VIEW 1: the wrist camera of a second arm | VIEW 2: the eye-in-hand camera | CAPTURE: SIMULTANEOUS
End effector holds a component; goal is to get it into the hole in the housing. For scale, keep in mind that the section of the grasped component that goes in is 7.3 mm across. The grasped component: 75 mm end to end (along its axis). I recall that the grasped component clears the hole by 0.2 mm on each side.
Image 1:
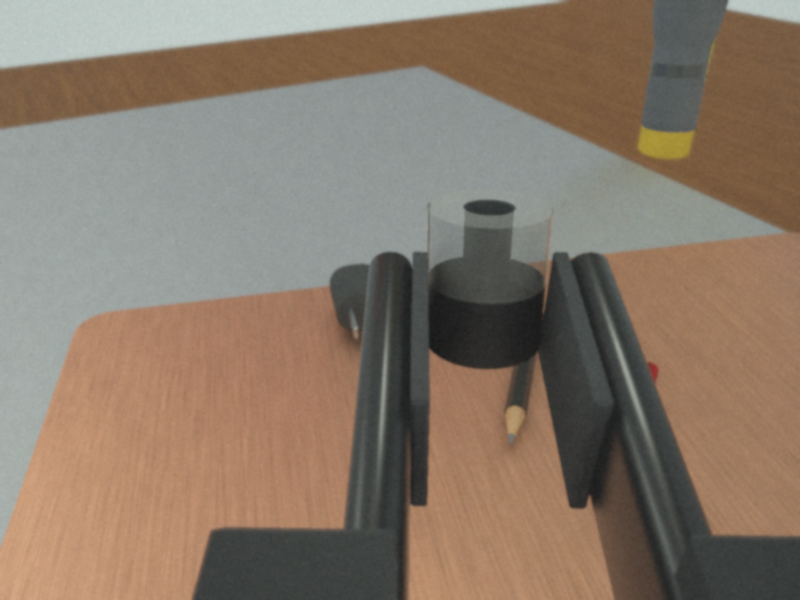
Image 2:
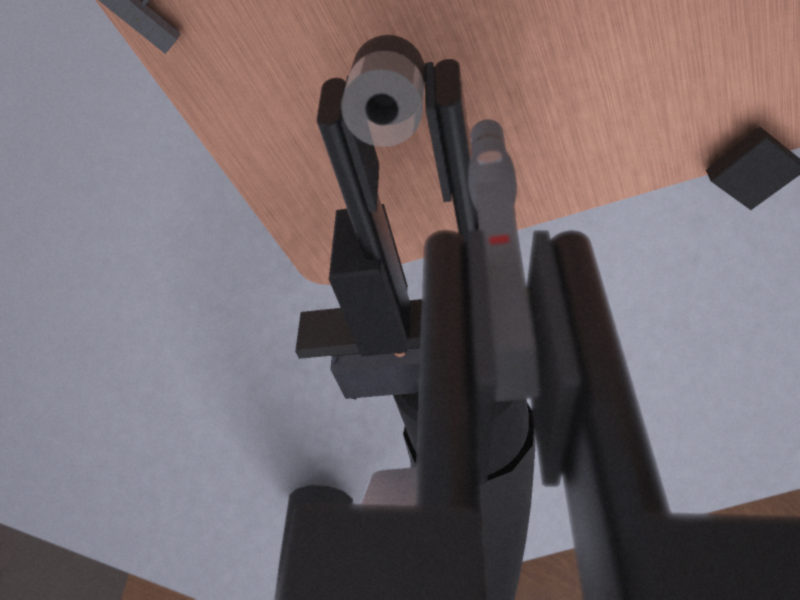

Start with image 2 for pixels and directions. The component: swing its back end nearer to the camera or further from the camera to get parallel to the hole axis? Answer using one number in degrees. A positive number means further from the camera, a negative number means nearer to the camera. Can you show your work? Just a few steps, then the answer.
Tip at [486, 133]
50 mm back along its center line: [502, 267]
If it were straight, that would be at [498, 267]
The difference has a component of 0.0 px nearer to the camera
At about 4.79 px/mm, that's 0.0 / 4.79 = 0.0 mm
Its back end leans asin(0.0 / 50) = 0° that way
Final answer: 0
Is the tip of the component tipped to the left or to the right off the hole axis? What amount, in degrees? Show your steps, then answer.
Tip at [486, 133]
50 mm back along its center line: [502, 267]
If it were straight, that would be at [498, 267]
The difference has a component of 3.6 px to the right
At about 5.97 px/mm, that's 3.6 / 5.97 = 0.6 mm
Its back end leans asin(0.6 / 50) = 1° that way, so its tip points to the left
Final answer: Left, 1 degree
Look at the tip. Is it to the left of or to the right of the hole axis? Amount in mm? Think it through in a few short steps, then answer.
Tip at [486, 133], hole at [381, 109]
Gap along the axis ≈ 13.1 mm
Pushed straight in, it lands at [484, 109]
Its miss has a component of 102.6 px to the right
Scale that way ≈ 4.16 px/mm
Offset = 102.6 / 4.16 = 24.7 mm
Final answer: Right, 24.7 mm
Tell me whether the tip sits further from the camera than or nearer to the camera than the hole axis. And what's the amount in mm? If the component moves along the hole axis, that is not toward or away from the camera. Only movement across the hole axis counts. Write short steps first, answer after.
Image 2: tip at [486, 133], hole at [381, 109]
Image 1: tip at [668, 127], hole at [489, 207]
Let g be the gap along the axis, d the offset away from image 2's camera, and s the offset to the right in image 2
s ≈ 24.6 mm
In image 2 it looks 0.6 mm out along the axis: 0.41 g + 0.9 d - 0.16 s = 0.6
In image 1 it looks 12.2 mm out along the axis: 0.95 g - 0.31 d - 0.03 s = 12.2
Solving: g = 13.3 mm, d = -1.0 mm
Final answer: Nearer, 1.0 mm
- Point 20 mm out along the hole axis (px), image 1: [496, 74]
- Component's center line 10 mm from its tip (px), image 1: [681, 53]
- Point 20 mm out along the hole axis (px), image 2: [374, 148]
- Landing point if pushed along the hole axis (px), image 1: [653, 215]
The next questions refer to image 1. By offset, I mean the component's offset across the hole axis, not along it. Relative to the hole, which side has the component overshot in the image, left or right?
Right
